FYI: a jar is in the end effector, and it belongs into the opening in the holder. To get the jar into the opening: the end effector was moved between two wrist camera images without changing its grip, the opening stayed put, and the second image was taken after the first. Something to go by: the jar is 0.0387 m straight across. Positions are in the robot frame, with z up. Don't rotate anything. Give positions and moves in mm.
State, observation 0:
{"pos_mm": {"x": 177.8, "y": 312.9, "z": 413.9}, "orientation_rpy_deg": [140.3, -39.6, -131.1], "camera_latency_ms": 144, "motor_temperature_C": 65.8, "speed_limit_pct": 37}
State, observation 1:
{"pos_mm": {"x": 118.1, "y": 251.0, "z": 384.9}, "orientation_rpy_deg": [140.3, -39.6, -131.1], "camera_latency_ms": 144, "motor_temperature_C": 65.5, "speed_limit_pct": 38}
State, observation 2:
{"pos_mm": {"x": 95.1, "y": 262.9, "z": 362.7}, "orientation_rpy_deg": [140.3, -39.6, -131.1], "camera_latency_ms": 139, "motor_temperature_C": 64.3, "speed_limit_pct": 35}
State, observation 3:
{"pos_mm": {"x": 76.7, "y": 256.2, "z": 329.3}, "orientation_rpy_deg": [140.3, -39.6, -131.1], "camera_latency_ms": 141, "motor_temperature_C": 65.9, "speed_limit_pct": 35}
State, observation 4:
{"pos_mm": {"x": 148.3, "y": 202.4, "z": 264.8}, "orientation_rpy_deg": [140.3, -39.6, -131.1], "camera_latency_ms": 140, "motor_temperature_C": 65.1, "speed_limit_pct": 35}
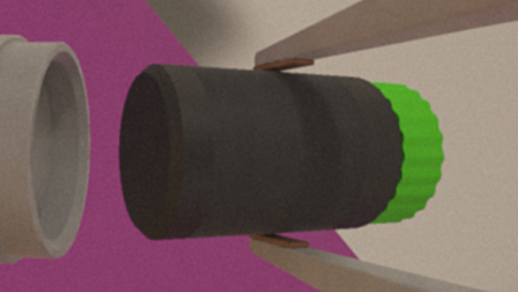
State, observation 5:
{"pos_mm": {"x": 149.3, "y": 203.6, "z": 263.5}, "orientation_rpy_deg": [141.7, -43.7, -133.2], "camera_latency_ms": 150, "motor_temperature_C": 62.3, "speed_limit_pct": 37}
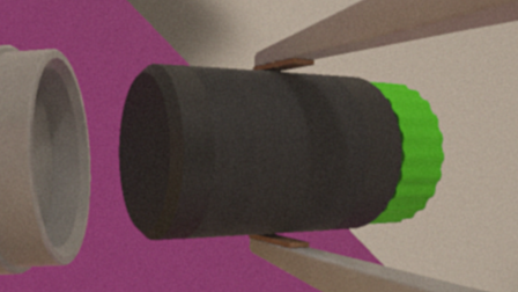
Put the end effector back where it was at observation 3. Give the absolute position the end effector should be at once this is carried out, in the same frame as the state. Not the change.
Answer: {"x": 76.7, "y": 256.2, "z": 329.3}
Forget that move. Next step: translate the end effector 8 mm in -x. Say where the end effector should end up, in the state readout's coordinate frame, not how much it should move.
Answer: {"x": 141.3, "y": 203.6, "z": 263.5}
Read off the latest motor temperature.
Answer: 62.3 C
